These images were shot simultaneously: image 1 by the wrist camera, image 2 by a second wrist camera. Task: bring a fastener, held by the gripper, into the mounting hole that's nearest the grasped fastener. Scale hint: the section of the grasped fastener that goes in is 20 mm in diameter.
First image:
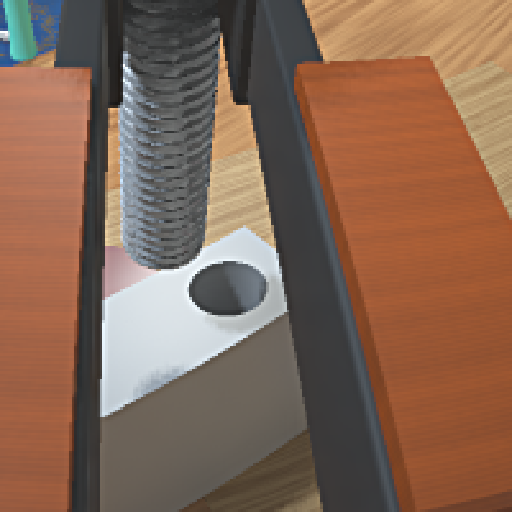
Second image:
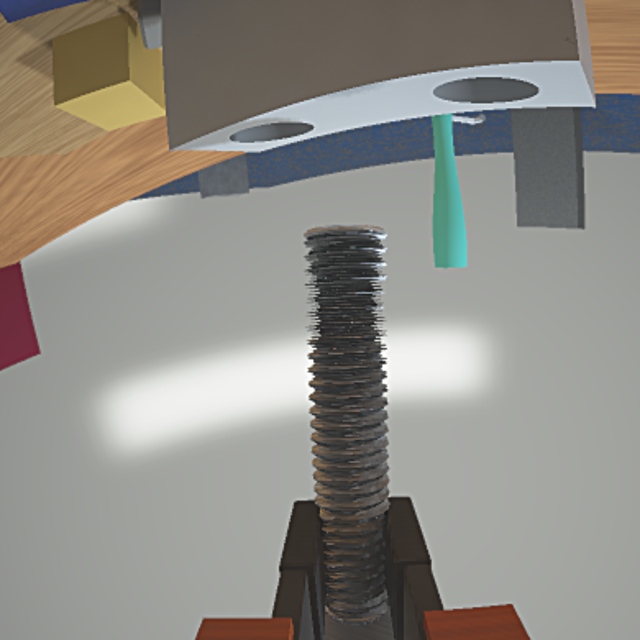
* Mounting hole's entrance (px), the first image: [228, 287]
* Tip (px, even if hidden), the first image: [163, 240]
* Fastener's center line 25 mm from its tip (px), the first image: [165, 169]
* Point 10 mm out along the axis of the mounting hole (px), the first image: [227, 262]
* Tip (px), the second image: [345, 230]
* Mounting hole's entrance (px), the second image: [271, 132]
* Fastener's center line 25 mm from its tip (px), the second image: [346, 334]
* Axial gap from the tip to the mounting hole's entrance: 28 mm
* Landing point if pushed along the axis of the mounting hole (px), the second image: [334, 117]
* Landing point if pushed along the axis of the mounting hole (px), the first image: [170, 315]
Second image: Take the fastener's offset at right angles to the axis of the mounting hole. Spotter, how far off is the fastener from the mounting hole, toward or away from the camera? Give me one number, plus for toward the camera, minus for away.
+9 mm
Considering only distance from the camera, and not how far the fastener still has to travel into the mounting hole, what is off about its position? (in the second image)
It is too close to the camera
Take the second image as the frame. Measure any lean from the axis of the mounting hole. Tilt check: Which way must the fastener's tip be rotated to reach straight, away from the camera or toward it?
The tip must be rotated 8° toward the camera.
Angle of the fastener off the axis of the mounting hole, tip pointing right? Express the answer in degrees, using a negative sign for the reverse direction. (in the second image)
5
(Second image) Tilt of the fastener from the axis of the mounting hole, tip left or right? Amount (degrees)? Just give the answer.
5 degrees right
